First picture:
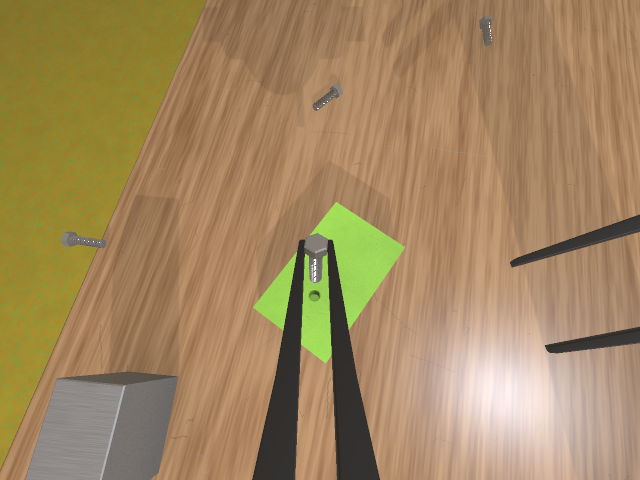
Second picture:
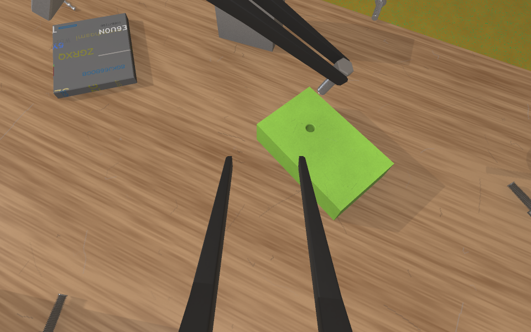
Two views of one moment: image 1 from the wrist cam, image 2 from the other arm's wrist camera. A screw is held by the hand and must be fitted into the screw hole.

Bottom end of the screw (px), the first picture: (315, 278)
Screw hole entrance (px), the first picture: (314, 295)
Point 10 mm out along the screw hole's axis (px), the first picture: (314, 292)
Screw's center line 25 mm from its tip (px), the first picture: (316, 244)
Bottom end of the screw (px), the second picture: (321, 91)
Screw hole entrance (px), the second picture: (310, 127)
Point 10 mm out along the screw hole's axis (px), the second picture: (312, 120)
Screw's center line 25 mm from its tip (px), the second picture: (344, 67)
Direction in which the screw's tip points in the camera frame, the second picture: [-0.35, 0.31, 0.88]
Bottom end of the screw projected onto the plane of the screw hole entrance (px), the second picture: (311, 128)
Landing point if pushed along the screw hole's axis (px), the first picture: (315, 294)
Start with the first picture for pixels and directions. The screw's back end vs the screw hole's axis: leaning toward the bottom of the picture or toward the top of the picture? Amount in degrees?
Up, 20°
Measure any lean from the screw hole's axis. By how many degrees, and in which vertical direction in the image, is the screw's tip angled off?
20° down
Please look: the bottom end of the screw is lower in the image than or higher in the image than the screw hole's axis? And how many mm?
0 mm
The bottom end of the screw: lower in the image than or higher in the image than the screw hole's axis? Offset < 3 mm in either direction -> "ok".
ok
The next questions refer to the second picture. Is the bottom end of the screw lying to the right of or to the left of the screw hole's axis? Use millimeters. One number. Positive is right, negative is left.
0
